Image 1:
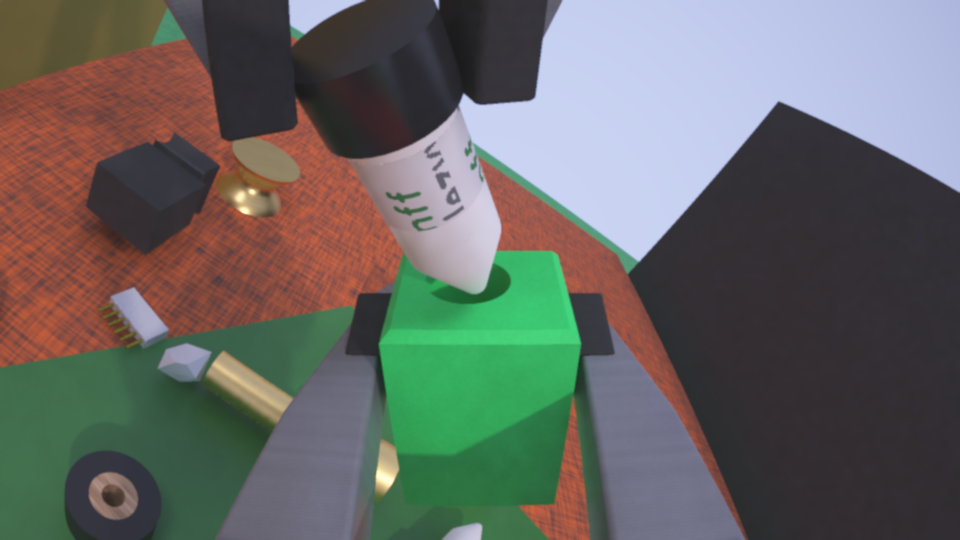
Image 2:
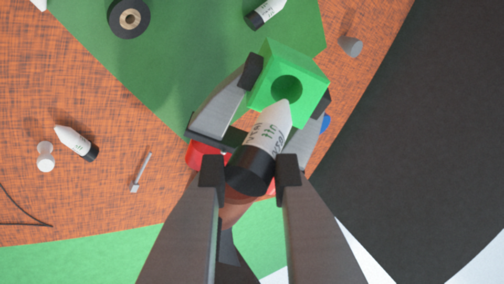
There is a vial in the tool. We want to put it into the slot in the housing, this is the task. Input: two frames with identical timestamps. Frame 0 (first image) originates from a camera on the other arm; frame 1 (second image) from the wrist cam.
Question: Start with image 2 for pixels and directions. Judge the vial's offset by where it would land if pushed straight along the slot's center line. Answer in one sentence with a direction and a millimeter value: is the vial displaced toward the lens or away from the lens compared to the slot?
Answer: It is displaced 5.6 mm away from the lens.
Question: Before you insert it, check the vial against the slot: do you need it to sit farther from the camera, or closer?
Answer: Closer
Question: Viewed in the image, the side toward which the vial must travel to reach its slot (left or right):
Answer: Right
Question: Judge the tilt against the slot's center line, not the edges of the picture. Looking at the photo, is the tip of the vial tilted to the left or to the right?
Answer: To the right.
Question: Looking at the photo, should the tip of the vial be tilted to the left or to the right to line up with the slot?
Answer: To the left.
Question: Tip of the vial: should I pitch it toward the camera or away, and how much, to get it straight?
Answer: Away, 6.9°
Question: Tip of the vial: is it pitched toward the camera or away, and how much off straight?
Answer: Toward, 6.9°
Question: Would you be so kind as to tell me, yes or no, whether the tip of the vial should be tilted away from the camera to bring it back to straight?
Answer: Yes
